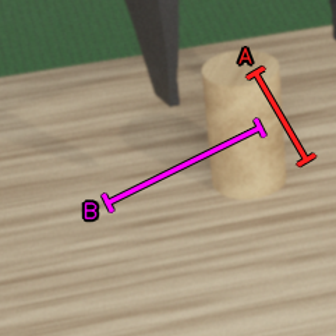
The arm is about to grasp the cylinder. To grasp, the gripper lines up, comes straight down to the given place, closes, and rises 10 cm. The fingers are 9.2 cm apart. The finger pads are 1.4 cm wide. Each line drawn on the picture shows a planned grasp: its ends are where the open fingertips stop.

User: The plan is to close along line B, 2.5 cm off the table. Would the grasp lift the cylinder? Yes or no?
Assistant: No
